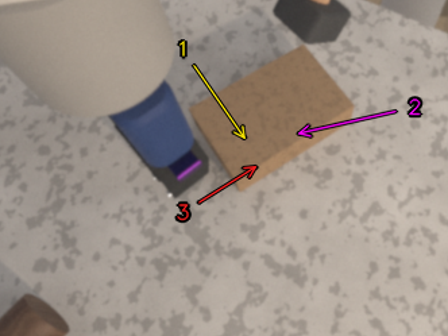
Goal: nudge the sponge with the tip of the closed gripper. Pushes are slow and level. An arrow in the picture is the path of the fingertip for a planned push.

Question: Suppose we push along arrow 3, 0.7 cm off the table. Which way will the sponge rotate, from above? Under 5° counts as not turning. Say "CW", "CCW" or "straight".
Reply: CCW

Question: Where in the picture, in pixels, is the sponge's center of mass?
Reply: (272, 115)

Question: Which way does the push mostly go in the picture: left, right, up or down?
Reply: right
